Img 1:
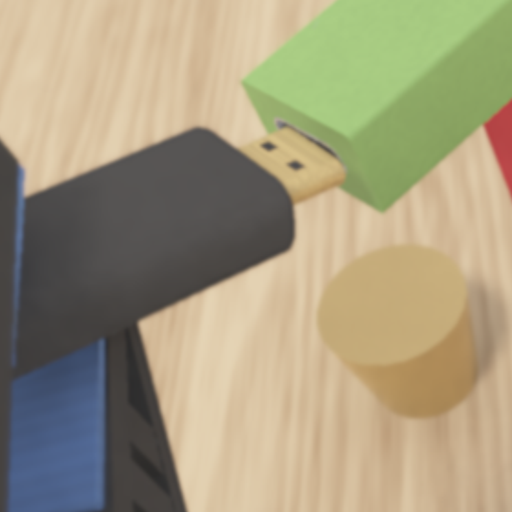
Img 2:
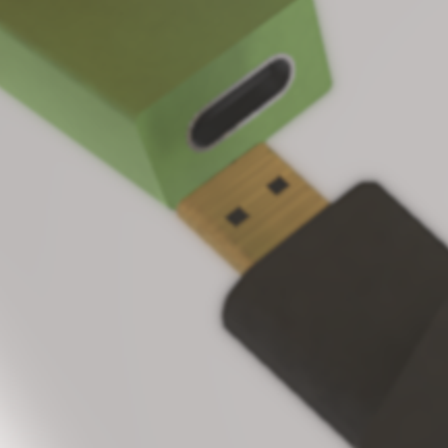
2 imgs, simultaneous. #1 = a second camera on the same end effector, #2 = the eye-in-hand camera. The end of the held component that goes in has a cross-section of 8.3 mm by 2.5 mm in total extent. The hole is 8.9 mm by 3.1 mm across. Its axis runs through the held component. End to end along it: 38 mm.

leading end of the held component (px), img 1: (315, 154)
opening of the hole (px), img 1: (309, 145)
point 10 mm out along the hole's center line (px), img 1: (224, 218)
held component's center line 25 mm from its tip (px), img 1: (50, 270)
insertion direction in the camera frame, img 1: [0.76, -0.63, 0.19]
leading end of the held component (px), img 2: (220, 177)
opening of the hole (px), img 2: (241, 102)
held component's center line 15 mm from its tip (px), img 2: (382, 327)
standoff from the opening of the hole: 1.7 mm
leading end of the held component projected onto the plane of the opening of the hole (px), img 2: (202, 164)
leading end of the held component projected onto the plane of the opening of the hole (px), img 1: (330, 141)
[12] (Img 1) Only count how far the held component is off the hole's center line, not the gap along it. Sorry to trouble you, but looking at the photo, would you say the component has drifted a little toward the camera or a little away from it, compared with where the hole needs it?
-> toward
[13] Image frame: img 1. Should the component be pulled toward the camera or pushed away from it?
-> pushed
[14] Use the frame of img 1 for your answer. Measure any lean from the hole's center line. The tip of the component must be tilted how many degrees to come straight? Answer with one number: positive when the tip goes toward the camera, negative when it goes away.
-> +13°
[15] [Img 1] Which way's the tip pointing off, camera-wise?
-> Away from the camera.
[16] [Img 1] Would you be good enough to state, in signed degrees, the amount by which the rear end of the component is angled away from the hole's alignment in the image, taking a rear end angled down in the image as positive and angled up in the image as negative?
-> -15°
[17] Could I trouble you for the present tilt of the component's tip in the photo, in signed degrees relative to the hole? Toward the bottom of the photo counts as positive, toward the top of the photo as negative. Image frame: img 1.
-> +15°
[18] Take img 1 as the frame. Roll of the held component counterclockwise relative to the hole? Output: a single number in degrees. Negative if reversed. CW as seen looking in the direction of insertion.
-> -5
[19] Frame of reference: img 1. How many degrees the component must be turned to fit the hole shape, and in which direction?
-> 5° counterclockwise
